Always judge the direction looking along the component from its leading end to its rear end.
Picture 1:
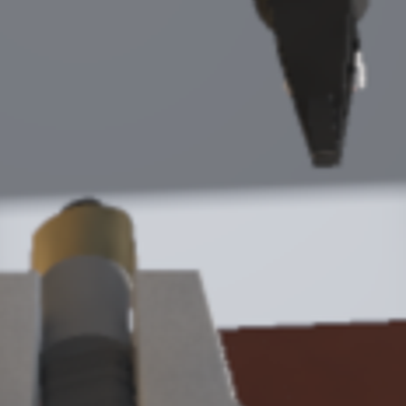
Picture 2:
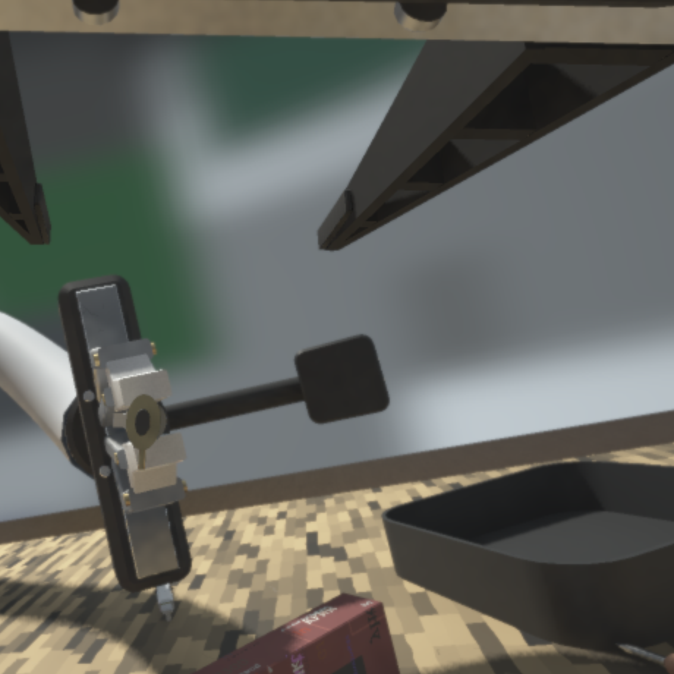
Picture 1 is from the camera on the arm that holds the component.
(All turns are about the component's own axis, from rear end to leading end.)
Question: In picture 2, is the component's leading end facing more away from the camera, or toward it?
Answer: Toward

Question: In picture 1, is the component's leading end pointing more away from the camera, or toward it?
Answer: Away

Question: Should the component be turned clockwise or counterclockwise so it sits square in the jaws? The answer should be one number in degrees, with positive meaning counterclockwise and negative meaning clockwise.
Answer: 16

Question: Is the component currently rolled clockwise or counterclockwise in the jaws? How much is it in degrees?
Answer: Clockwise, 16 degrees
